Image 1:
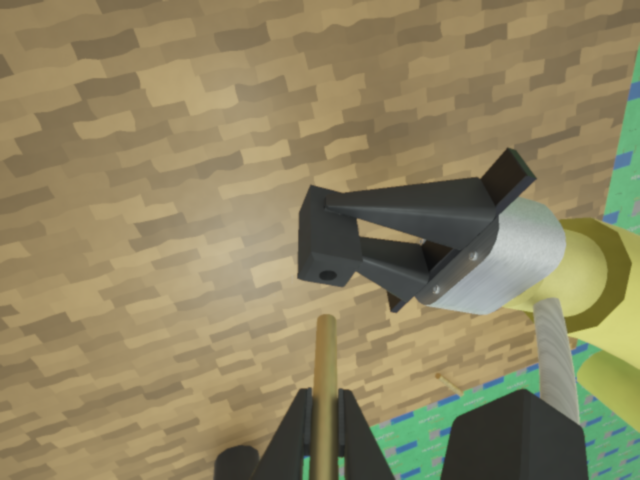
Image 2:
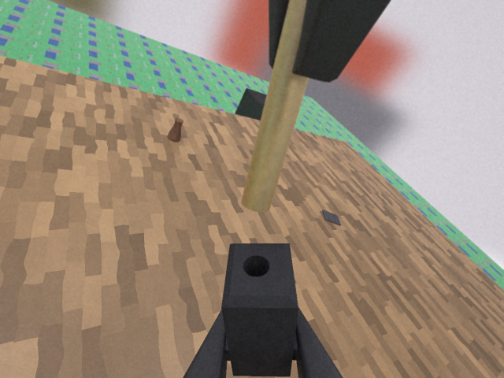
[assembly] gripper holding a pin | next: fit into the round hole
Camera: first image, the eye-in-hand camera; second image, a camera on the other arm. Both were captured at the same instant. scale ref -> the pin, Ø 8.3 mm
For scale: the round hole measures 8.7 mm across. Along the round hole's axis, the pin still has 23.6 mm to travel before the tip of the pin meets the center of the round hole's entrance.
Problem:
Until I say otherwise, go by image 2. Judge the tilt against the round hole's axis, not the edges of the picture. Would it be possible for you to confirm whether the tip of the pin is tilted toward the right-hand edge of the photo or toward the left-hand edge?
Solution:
It is tilted toward the left-hand edge.

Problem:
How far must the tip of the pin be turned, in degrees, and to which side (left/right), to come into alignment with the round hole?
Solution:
14.9 degrees, right

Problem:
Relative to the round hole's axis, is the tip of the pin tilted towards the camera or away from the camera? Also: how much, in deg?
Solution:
8.4° towards

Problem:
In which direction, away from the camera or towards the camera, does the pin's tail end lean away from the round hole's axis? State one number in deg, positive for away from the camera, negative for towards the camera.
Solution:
8.4

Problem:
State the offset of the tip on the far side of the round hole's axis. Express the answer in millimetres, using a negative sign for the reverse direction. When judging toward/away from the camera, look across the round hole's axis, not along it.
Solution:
1.8

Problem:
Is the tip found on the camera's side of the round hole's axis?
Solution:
no
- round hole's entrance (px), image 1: x=327, y=275
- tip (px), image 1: x=326, y=320
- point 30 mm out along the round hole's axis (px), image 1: x=331, y=336
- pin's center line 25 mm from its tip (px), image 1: x=325, y=373
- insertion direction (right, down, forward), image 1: [-0.03, -0.76, 0.65]
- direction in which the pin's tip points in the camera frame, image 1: [0.03, -0.54, 0.84]
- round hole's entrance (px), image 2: x=256, y=265
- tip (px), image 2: x=255, y=204
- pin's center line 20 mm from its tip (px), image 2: x=274, y=134
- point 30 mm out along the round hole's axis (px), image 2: x=253, y=188
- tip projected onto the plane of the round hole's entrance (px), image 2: x=257, y=261
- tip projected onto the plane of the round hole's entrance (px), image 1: x=324, y=274

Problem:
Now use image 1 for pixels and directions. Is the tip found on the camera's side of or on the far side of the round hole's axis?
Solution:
camera's side

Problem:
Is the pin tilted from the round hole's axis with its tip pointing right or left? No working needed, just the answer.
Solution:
right

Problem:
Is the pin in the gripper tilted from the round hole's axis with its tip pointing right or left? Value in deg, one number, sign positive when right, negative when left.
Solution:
2.7
